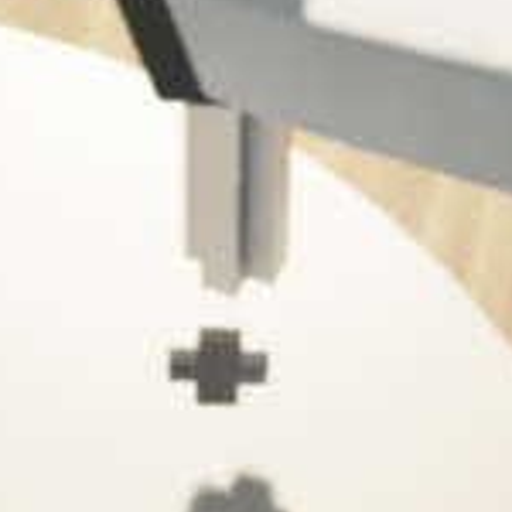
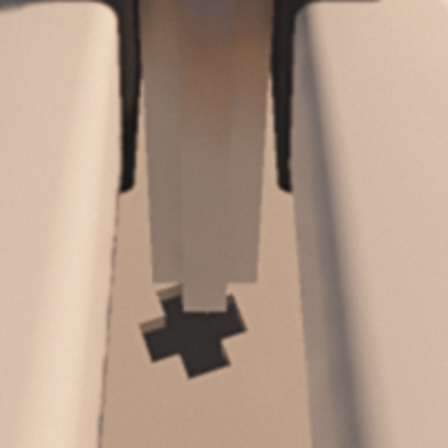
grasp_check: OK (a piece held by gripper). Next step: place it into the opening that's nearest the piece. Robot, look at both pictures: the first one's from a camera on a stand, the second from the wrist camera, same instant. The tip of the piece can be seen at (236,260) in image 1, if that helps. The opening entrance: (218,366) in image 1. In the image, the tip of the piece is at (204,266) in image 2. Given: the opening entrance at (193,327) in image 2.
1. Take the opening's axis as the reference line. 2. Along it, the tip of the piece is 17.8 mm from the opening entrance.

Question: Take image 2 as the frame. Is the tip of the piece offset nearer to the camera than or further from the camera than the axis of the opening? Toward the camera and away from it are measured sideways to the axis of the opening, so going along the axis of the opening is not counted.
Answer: nearer
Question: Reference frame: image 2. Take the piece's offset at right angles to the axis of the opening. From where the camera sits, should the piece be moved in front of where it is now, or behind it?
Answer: behind
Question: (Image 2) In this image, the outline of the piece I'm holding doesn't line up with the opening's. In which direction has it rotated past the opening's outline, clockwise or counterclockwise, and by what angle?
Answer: Clockwise, 19.7°.
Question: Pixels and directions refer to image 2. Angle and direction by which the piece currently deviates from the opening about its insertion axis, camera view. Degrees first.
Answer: 19.7° clockwise
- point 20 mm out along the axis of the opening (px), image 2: (192,243)
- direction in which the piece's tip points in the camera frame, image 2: [0.00, 0.64, 0.77]
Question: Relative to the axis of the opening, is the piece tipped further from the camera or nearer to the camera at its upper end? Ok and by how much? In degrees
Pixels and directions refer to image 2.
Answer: 0.0°
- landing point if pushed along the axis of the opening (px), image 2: (204,339)
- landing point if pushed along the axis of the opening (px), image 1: (234,361)
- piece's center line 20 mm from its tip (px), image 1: (237,139)
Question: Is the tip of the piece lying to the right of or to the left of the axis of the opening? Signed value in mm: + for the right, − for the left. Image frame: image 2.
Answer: +1.4
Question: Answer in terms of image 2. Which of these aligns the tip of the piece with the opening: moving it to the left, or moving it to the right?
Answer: left
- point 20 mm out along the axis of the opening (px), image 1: (219,252)
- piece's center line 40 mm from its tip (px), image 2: (205,47)
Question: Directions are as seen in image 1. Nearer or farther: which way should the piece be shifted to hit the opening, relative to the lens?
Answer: Nearer
